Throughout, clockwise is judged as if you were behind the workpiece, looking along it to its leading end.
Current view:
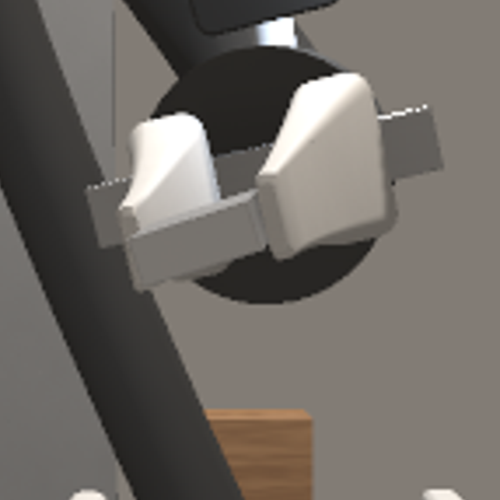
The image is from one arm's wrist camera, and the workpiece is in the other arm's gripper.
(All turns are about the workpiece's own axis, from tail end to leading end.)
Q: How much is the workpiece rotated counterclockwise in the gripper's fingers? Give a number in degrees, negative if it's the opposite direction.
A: -4.7
